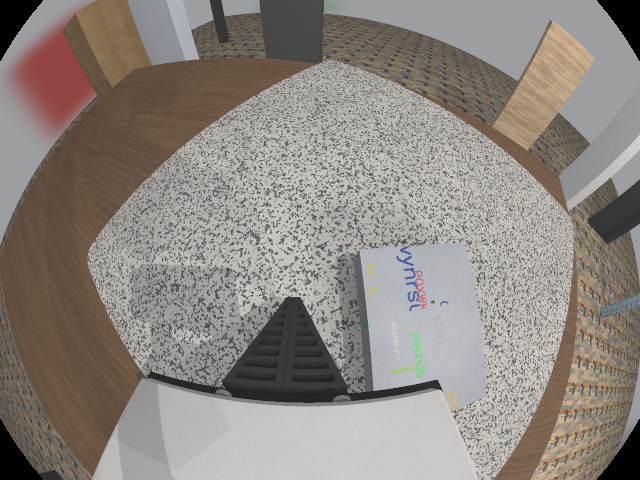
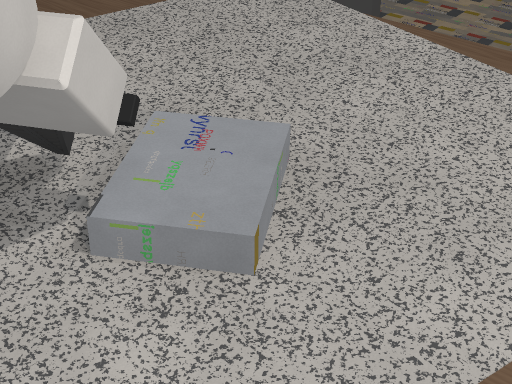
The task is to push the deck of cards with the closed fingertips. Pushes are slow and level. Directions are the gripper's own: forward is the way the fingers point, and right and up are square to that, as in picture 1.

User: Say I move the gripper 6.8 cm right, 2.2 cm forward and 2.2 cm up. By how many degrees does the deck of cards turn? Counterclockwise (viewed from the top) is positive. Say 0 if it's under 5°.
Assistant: -37

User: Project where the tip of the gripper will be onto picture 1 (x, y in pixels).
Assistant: (416, 248)

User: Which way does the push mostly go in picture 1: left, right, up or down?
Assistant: right
